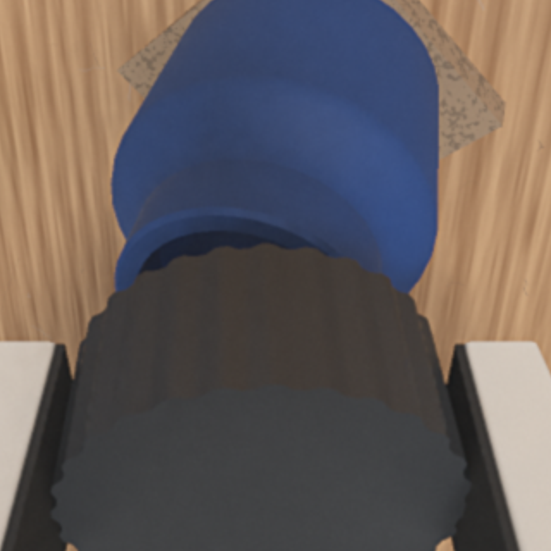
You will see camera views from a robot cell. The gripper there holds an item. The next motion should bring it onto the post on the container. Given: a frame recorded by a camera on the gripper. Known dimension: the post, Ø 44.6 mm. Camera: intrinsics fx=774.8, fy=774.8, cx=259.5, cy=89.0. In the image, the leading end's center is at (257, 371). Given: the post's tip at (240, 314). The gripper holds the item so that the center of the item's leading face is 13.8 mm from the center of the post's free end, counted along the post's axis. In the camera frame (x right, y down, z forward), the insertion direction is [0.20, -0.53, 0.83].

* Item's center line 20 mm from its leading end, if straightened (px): (225, 503)
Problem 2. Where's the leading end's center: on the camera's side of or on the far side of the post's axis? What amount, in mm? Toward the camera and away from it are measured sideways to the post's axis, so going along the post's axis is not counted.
Camera's side, 6 mm
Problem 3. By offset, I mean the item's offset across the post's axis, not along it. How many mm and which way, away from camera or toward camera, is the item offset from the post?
6 mm toward the camera.
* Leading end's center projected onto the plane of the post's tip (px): (274, 300)
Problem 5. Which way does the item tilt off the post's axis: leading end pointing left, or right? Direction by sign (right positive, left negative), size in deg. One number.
-13
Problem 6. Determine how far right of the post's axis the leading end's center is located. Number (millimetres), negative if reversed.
+5
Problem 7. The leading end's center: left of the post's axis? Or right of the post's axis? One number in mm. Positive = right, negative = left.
+5
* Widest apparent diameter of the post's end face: 259 px
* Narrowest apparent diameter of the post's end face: 172 px
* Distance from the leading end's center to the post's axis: 7 mm
